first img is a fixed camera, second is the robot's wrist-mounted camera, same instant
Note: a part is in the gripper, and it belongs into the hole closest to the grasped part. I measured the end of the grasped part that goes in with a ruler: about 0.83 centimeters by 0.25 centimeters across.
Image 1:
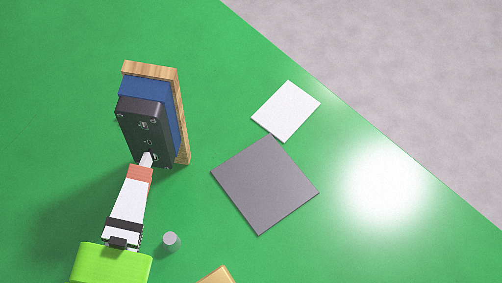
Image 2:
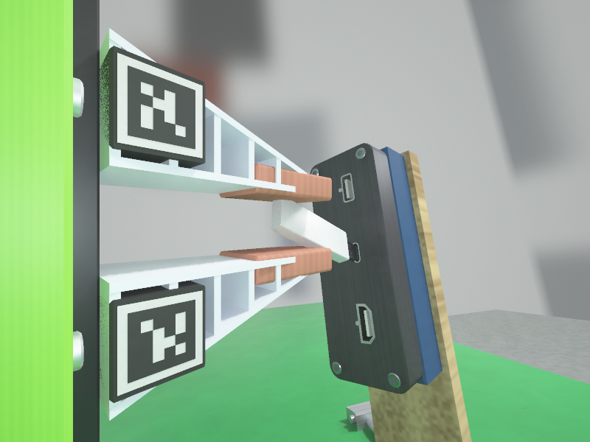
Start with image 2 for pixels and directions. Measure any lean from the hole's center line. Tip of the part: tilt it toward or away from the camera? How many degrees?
Away, 2°
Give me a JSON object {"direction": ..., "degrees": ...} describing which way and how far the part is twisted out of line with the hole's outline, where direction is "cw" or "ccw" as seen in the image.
{"direction": "ccw", "degrees": 11}
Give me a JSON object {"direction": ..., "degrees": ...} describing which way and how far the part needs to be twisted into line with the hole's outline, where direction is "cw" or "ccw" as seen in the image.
{"direction": "cw", "degrees": 11}
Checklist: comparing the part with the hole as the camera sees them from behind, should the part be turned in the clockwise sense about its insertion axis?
Yes
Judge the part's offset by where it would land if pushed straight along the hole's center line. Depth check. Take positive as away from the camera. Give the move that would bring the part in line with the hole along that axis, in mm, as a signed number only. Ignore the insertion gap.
+4
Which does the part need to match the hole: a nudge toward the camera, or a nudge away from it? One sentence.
It needs a nudge away from the camera.
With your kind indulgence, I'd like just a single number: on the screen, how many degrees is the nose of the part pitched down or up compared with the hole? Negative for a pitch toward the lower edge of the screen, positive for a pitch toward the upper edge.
-18°
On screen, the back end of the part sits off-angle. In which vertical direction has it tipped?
Up
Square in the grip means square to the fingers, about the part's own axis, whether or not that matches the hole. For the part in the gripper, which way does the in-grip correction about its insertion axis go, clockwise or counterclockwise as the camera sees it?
clockwise
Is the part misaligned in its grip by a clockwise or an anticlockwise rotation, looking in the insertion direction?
Anticlockwise
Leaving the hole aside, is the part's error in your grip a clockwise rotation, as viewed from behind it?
No
